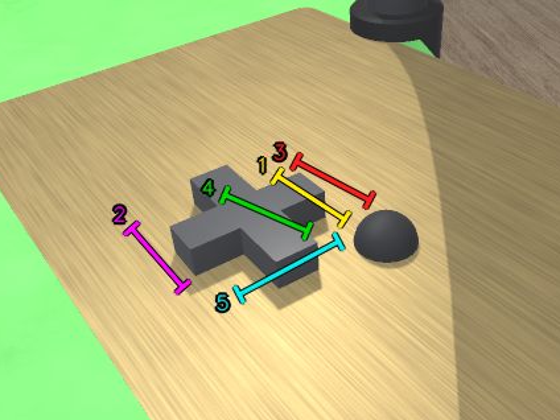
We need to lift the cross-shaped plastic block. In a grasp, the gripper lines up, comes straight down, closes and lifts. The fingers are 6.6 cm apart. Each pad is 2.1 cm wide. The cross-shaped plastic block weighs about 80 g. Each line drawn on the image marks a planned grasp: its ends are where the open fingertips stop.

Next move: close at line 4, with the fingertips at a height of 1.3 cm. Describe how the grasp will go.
A finger hits the cross-shaped plastic block on the way in.
